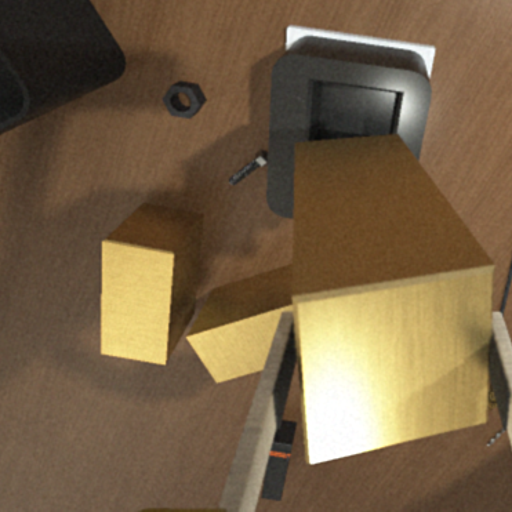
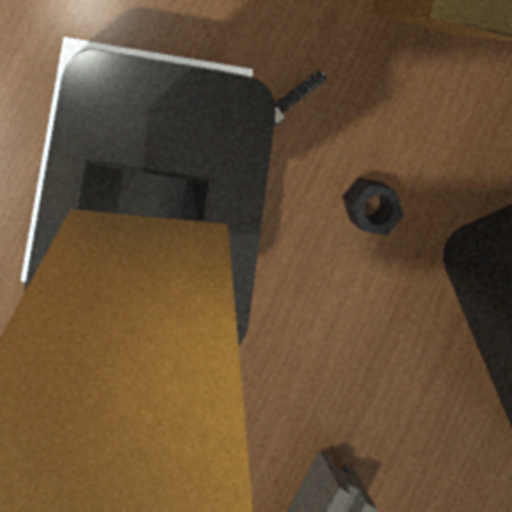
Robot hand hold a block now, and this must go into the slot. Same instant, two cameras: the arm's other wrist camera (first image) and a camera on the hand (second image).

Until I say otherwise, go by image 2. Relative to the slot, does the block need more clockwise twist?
Yes.
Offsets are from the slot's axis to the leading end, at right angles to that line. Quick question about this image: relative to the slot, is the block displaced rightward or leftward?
It's displaced leftward.
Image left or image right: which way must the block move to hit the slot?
Image right
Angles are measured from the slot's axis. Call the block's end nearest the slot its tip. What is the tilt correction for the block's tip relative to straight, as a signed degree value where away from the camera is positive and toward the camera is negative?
+4°
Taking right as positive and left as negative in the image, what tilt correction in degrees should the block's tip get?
-15°
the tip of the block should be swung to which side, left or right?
left
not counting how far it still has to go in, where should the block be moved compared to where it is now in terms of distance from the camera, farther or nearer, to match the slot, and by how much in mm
farther, 4 mm
